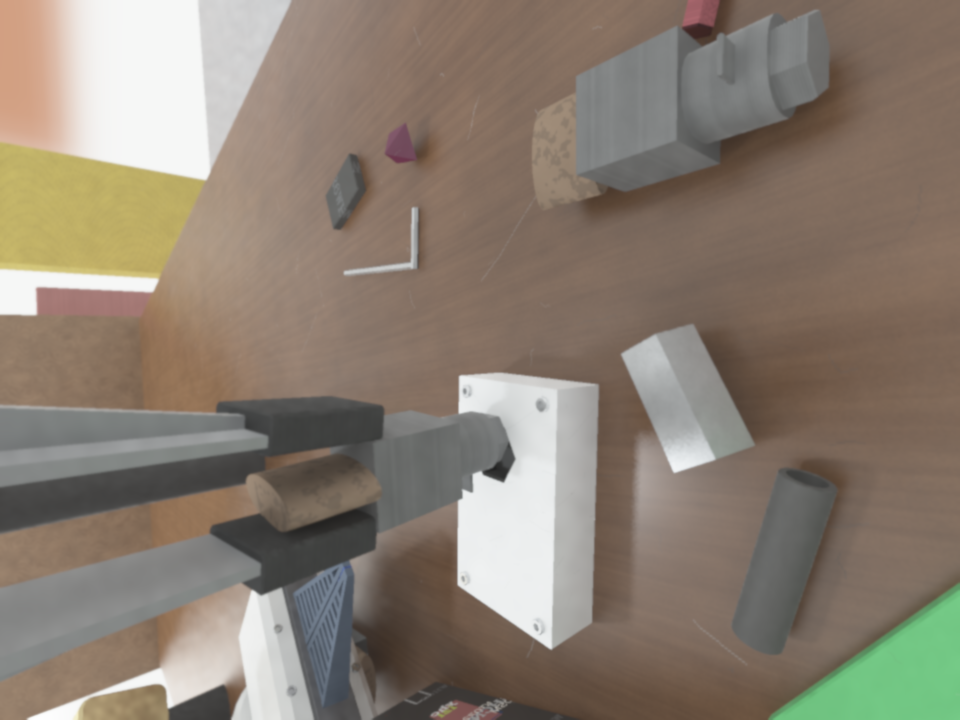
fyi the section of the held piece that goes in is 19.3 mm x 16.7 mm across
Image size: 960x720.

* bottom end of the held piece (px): [491, 435]
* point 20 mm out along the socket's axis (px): [450, 461]
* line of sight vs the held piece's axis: 49 degrees
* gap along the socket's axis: 1 mm
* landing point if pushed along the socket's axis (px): [493, 435]
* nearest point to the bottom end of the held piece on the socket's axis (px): [491, 452]
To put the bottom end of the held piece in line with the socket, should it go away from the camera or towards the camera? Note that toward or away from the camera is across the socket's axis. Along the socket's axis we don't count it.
away
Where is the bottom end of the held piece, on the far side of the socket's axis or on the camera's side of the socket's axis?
camera's side
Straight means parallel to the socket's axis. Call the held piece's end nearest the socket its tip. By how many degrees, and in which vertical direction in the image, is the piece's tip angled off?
4° up
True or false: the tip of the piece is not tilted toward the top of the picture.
False
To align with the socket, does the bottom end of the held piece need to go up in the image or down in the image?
down
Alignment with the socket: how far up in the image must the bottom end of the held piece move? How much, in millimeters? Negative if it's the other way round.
-6
